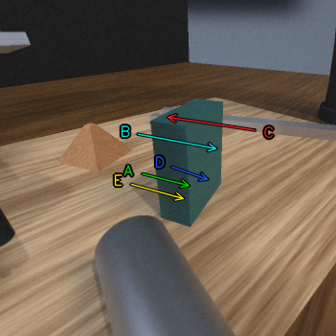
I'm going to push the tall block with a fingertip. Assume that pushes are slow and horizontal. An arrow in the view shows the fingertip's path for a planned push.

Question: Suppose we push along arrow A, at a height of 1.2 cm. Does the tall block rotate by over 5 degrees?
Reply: No

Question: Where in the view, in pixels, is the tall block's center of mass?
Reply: [192, 158]

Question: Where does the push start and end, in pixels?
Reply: From [142, 173] to [188, 185]
